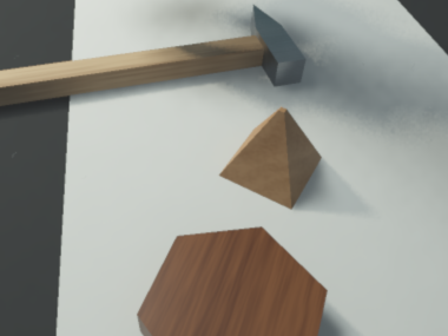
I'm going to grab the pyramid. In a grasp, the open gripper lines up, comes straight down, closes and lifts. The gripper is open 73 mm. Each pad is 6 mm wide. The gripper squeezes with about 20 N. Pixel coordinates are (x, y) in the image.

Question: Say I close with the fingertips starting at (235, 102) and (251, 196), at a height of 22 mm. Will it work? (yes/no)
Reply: no
